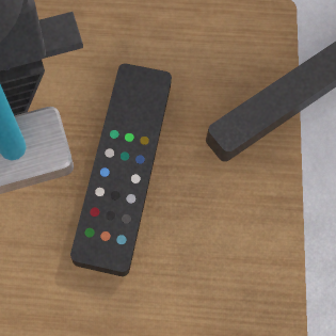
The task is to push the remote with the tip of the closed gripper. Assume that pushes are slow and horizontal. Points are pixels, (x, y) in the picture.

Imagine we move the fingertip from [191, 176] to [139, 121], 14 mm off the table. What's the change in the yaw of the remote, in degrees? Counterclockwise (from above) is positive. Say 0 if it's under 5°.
15
